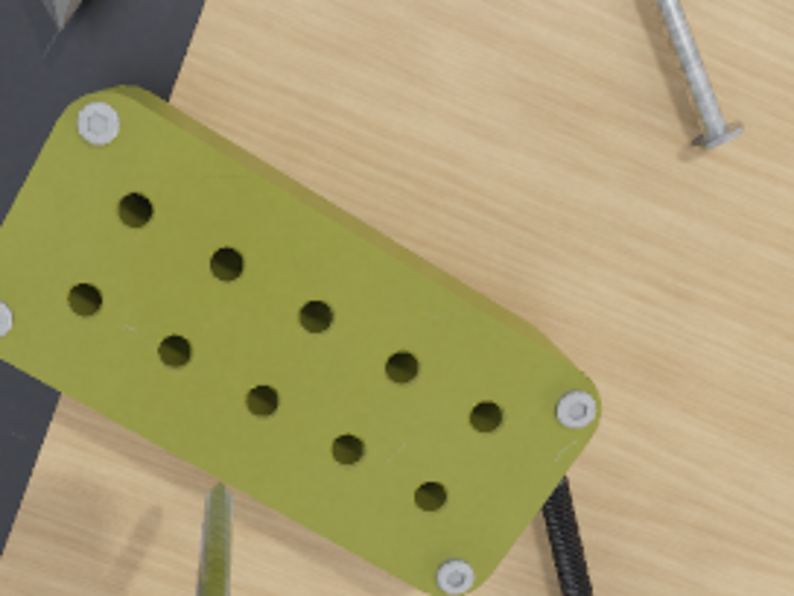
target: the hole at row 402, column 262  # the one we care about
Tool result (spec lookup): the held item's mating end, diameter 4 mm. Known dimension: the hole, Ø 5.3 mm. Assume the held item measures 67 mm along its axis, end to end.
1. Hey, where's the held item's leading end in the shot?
(220, 484)
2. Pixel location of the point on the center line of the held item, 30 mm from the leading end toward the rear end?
(213, 582)
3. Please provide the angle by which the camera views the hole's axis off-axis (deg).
18 deg
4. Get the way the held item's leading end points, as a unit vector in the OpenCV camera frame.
[0.00, -0.30, 0.96]
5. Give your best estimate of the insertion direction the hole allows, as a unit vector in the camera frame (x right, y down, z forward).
[0.00, -0.30, 0.96]
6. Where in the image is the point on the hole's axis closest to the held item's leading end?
(264, 448)
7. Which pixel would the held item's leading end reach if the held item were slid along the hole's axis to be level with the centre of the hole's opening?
(223, 433)
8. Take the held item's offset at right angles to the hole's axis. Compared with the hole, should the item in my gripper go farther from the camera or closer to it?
It should go closer to the camera.
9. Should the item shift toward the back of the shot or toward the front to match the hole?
Toward the front
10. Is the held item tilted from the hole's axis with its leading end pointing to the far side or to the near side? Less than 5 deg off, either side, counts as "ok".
ok
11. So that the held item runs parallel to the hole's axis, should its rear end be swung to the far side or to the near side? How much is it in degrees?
0 deg
